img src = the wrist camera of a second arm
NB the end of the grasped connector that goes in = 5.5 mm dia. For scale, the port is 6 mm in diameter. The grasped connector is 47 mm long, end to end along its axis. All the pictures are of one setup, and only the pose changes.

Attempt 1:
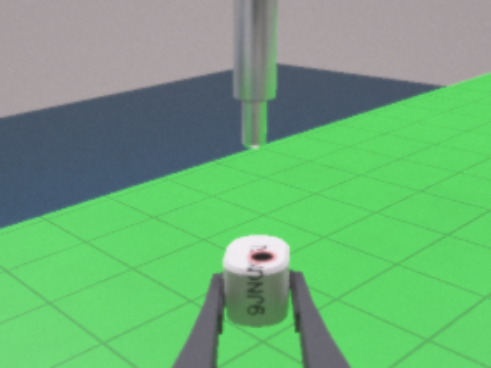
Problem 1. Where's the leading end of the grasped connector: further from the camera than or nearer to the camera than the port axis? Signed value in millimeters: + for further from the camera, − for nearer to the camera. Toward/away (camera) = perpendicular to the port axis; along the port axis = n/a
-0.3
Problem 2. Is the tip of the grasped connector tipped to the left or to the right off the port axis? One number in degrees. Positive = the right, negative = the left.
-2
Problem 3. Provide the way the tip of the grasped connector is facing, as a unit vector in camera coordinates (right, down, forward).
[0.00, 0.87, 0.49]

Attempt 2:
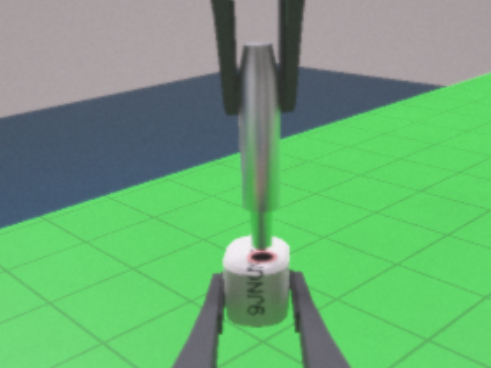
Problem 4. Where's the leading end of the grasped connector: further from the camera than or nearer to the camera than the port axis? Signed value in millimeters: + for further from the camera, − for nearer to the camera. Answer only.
0.0
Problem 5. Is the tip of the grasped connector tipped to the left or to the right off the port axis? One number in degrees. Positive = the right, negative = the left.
0
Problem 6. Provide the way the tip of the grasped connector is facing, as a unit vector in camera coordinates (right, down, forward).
[0.04, 0.87, 0.49]

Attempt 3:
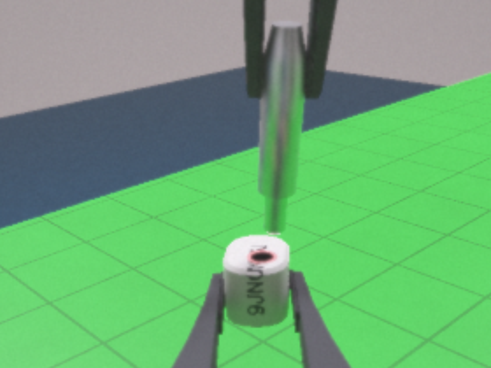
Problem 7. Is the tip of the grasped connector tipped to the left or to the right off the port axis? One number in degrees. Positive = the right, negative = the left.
-4
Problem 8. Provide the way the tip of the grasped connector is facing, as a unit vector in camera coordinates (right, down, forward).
[-0.01, 0.82, 0.57]

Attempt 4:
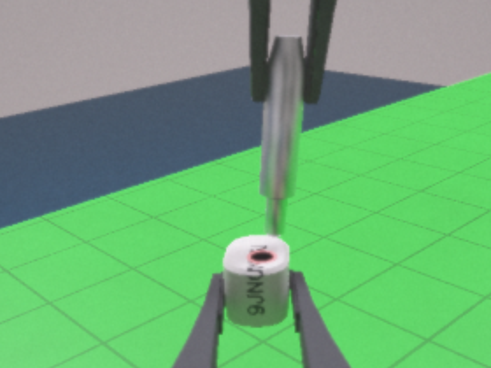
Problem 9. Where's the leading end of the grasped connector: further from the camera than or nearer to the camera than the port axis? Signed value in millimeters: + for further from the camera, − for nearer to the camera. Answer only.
6.9
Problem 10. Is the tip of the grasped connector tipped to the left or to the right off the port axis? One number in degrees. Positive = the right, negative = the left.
-4
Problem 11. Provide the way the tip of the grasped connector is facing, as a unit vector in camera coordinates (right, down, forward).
[-0.04, 0.89, 0.45]

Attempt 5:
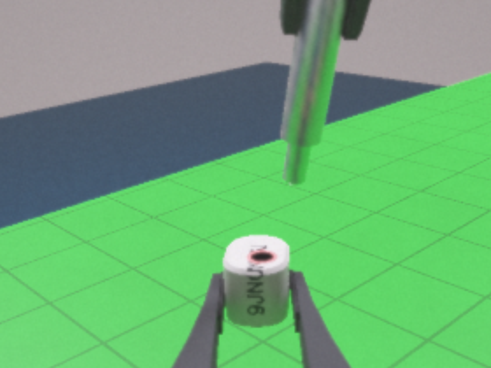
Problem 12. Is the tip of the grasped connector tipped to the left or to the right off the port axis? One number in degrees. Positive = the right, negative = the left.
-8
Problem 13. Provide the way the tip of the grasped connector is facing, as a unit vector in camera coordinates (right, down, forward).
[-0.09, 0.78, 0.62]

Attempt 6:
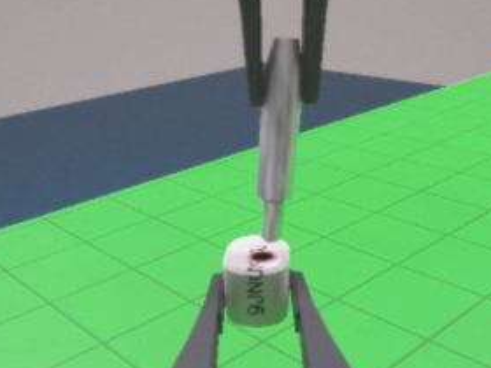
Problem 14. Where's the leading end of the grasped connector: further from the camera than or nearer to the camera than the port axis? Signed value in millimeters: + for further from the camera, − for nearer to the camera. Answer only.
3.0
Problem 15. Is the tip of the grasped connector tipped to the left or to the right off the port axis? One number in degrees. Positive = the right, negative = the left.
-5
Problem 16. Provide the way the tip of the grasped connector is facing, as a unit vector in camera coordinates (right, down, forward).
[-0.05, 0.94, 0.33]
